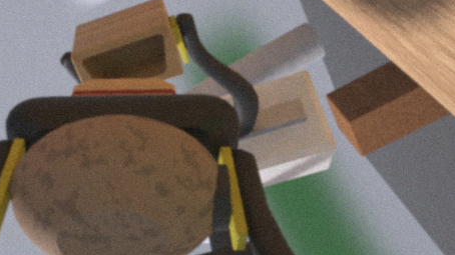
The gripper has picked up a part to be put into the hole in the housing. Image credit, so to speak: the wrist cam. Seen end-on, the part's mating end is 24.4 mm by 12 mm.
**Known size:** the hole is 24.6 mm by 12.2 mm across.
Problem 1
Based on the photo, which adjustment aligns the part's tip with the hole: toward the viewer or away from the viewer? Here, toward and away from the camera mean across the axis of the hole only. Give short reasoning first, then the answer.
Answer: Tip at (125, 94), hole at (127, 65)
Gap along the axis ≈ 23.5 mm
Pushed straight in, it lands at (124, 56)
Its miss has a component of 8.4 px toward the viewer
Scale that way ≈ 3.22 px/mm
Offset = 8.4 / 3.22 = 2.6 mm
Answer: away

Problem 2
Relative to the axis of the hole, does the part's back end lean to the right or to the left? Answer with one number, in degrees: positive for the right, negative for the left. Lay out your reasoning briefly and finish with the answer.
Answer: Tip at (125, 94)
50 mm back along its center line: (115, 226)
If it were straight, that would be at (130, 223)
The difference has a component of 15.4 px to the left
At about 5.67 px/mm, that's 15.4 / 5.67 = 2.7 mm
Its back end leans asin(2.7 / 50) = 3° that way, so its tip points to the right
Answer: -3

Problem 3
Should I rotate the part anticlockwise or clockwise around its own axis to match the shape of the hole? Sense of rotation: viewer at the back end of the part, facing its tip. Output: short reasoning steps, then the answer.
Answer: Across its tip, its midline runs from (91, 94) to (160, 93)
Matched to the hole, that would run from (93, 103) to (159, 84)
So it's rolled about 17° clockwise
Answer: anticlockwise

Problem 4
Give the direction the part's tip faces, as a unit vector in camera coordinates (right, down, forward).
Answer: [0.03, -0.54, 0.84]
